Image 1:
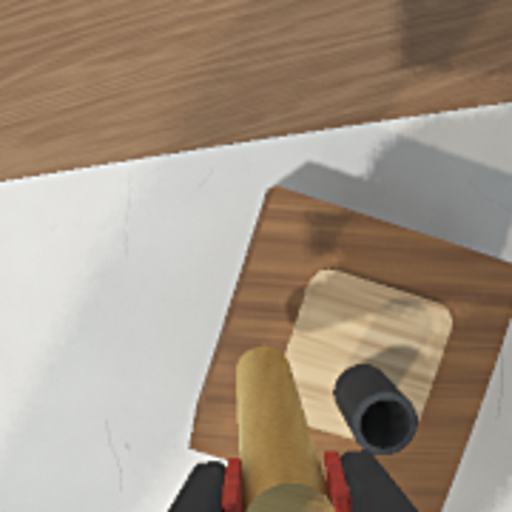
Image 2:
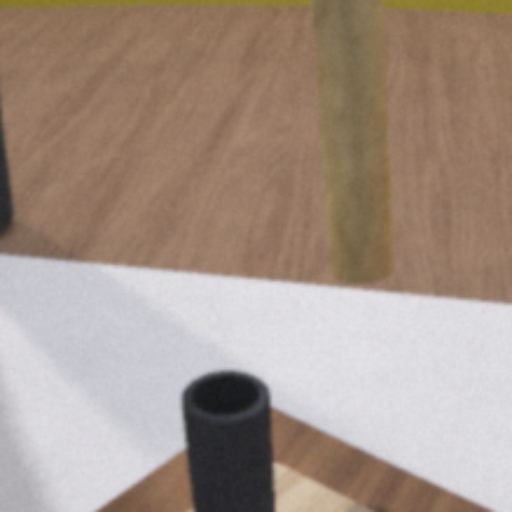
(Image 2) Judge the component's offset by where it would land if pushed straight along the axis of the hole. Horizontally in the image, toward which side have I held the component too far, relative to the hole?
The right.

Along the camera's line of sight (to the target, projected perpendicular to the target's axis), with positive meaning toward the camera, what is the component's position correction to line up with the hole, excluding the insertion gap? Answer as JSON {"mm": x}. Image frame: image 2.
{"mm": 25}

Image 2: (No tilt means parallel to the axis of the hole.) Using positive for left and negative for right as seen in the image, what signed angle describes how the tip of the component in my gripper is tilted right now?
-4.0°

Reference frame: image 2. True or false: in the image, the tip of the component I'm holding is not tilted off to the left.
True

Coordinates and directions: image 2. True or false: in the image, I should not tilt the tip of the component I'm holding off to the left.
False
